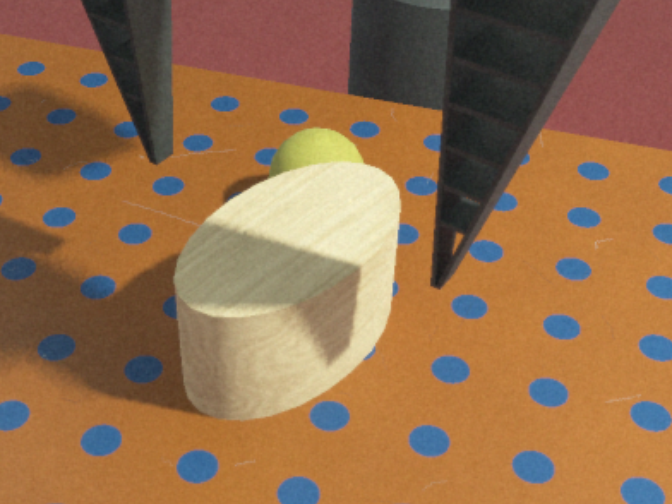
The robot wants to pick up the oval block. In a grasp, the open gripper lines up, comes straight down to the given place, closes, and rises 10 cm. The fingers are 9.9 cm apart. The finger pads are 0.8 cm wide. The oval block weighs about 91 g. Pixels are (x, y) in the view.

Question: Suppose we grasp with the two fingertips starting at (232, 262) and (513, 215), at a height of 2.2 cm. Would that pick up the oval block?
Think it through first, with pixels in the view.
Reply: Way in: a finger hits the oval block at (220, 209).
Answer: No
